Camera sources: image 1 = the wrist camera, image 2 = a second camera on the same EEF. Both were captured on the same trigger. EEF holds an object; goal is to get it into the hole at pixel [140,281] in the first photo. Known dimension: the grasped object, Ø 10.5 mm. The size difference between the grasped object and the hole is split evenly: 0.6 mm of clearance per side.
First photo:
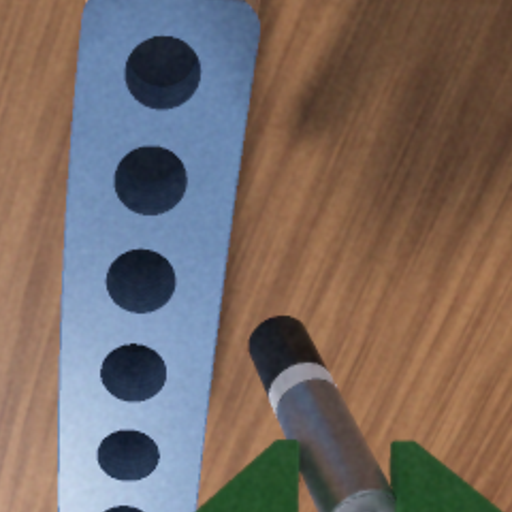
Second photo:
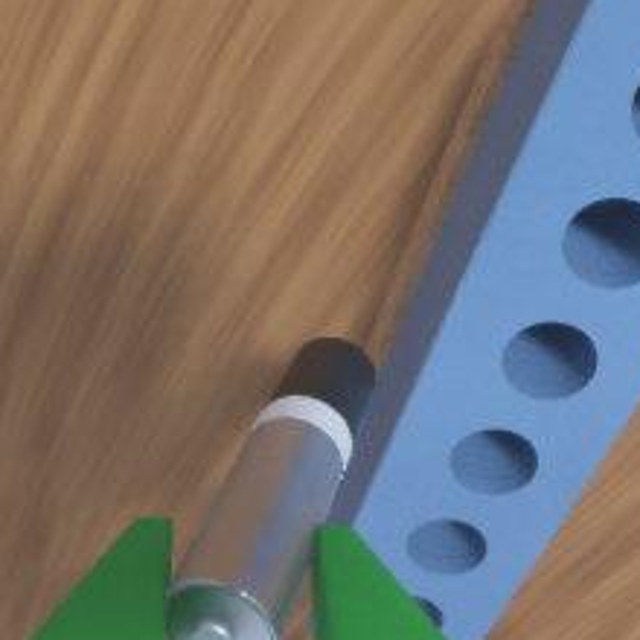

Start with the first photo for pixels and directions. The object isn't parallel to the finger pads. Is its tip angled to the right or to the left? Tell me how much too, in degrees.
17 degrees left

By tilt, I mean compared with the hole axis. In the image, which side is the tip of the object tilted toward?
Left

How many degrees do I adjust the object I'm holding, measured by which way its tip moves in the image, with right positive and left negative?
7°

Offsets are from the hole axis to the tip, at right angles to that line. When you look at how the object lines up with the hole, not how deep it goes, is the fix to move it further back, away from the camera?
No

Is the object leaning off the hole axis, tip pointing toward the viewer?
Yes

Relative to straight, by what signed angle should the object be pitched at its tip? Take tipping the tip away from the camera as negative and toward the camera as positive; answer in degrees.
-7°
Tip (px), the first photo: (277, 340)
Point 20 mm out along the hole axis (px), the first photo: (139, 337)
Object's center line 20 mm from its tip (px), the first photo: (311, 411)
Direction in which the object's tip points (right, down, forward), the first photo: [-0.31, -0.58, 0.75]
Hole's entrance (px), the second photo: (493, 463)
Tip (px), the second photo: (333, 375)
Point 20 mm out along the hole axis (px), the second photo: (497, 578)
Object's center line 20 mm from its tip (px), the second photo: (289, 468)
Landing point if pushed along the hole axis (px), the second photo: (335, 363)
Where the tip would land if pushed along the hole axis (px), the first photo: (275, 334)

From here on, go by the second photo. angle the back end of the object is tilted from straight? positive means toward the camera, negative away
+8°
